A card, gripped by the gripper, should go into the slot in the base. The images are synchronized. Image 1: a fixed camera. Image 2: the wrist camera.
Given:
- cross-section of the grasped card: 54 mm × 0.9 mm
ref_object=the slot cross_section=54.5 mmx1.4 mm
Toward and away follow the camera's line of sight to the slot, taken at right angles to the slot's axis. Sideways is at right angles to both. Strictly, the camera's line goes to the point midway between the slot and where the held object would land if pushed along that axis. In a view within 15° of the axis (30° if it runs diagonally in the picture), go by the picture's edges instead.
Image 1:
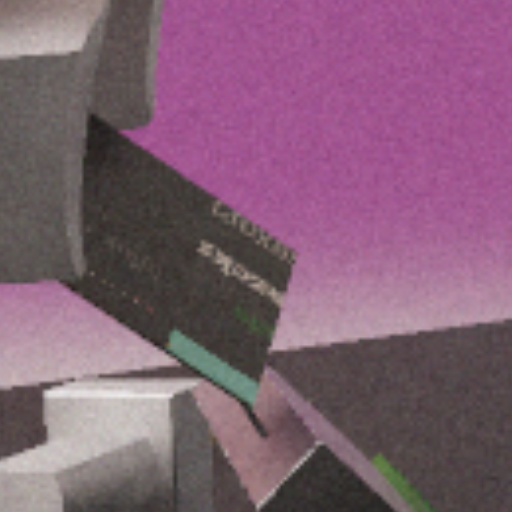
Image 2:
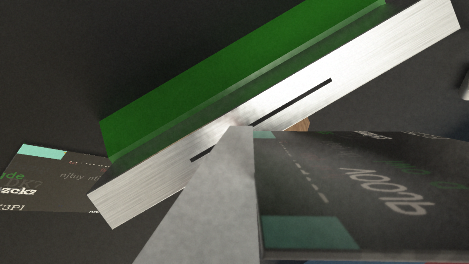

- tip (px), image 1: (275, 328)
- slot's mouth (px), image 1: (251, 414)
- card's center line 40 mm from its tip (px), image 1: (104, 214)
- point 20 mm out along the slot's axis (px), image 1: (174, 342)
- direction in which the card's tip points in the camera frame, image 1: [0.84, 0.51, 0.20]
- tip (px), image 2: (331, 132)
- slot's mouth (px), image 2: (260, 120)
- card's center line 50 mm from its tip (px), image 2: (404, 161)
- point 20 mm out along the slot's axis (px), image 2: (272, 133)
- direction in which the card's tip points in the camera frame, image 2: [0.03, -0.10, 0.99]
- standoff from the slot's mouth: 5 mm
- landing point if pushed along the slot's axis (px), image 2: (326, 129)
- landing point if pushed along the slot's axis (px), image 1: (293, 345)
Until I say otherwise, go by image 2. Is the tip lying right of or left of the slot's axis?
right
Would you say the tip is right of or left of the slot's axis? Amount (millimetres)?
right, 23 mm
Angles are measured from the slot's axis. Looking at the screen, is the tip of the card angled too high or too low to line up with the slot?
Too low
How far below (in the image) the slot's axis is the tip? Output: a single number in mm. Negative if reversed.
4
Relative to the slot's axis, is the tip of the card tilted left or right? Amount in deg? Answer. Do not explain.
right, 7 degrees
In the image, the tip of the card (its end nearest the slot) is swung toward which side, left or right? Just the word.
right
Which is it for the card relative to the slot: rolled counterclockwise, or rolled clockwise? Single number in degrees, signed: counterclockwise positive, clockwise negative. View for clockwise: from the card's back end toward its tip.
-30
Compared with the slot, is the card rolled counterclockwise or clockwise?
clockwise
